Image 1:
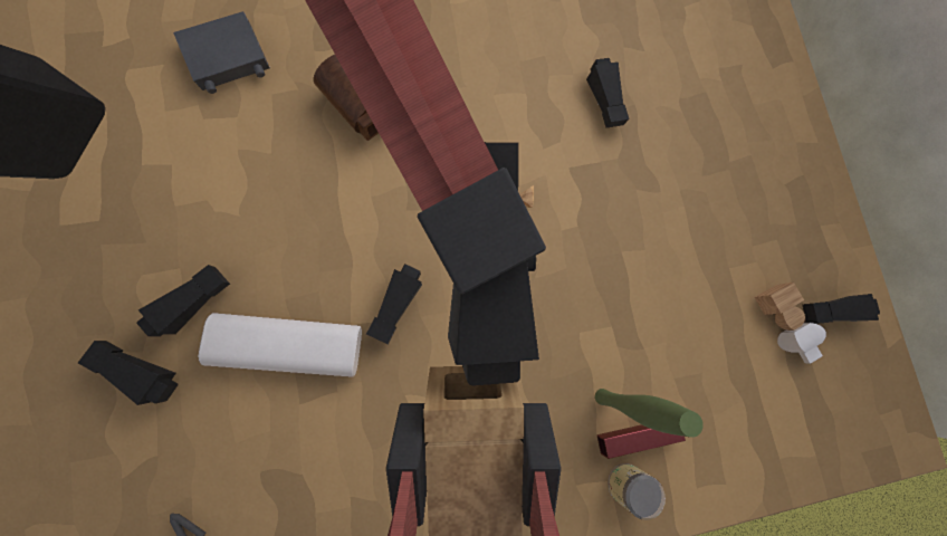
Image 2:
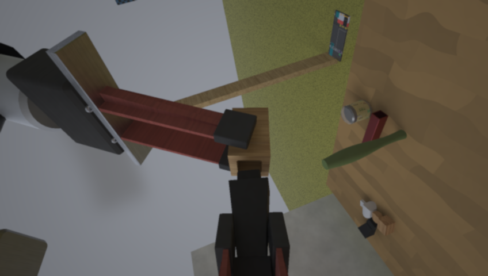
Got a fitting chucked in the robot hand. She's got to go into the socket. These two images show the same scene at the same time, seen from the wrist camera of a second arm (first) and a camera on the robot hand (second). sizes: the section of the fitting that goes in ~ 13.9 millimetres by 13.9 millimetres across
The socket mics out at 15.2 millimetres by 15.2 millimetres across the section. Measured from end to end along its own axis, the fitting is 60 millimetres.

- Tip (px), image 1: (489, 373)
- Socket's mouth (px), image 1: (472, 385)
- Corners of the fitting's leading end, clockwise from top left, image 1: (462, 366), (507, 363), (519, 382), (469, 386)
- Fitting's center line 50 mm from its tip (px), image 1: (489, 187)
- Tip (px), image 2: (249, 175)
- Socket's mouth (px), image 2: (249, 166)
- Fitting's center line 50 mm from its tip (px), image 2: (253, 268)
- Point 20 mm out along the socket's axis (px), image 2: (248, 198)
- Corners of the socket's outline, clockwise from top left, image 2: (236, 160), (262, 160), (261, 172), (237, 172)
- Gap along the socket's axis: 3.1 mm
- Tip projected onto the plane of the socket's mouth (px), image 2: (249, 170)
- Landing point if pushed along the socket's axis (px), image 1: (489, 384)
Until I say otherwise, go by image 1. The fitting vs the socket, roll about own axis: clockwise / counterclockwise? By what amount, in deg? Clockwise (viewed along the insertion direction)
Counterclockwise, 6.2°
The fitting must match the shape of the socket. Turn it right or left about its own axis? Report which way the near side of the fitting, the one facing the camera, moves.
Left
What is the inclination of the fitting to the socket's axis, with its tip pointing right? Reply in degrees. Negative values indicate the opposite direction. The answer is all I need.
-0.1
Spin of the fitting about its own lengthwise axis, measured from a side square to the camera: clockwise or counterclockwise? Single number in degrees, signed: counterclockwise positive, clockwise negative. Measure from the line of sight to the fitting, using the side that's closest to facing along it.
10.7
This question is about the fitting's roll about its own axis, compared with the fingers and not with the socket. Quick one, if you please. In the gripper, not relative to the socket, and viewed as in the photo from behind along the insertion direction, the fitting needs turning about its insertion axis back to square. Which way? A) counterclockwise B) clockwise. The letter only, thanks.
B
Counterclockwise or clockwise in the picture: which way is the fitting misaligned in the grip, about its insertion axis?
counterclockwise
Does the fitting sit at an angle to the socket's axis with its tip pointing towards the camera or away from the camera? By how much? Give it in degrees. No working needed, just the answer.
Towards, 2.8°
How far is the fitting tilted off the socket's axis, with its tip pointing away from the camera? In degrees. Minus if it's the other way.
-2.8
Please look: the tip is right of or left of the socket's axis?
Right
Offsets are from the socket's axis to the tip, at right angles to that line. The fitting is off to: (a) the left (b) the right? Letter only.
b
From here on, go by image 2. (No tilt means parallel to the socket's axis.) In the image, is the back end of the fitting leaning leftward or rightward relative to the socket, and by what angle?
Rightward, 2.8°
